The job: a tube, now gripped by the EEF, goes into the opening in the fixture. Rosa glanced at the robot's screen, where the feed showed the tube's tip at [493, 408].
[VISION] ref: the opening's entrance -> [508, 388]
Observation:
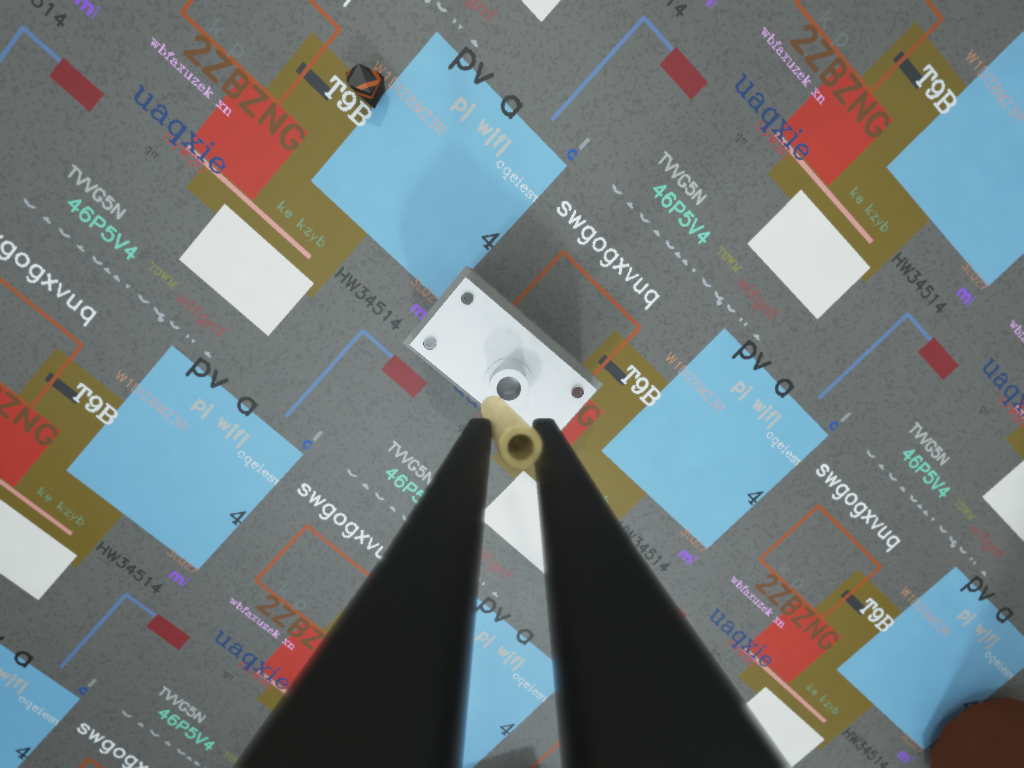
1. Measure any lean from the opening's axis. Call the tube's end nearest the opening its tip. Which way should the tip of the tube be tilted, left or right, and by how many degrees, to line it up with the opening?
Right, 4.2 degrees
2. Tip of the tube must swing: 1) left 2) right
2
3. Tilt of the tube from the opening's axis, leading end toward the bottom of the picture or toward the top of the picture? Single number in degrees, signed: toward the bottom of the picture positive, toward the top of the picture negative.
7.8
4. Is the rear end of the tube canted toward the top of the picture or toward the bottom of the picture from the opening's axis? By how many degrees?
up, 7.8 degrees
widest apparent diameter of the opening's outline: 25 px
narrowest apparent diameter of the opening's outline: 24 px
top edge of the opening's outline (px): [508, 376]
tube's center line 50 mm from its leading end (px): [509, 430]
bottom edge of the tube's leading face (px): [493, 420]
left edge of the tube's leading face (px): [480, 408]
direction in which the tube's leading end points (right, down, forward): [-0.10, -0.05, 0.99]
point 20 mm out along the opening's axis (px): [510, 401]
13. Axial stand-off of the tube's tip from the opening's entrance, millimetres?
Unclear from nearly end-on: probably 24 to 45 mm. A side view would settle it.
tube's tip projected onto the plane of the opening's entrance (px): [493, 389]
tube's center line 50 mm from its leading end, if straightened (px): [492, 462]
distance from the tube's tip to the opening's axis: 5.4 mm
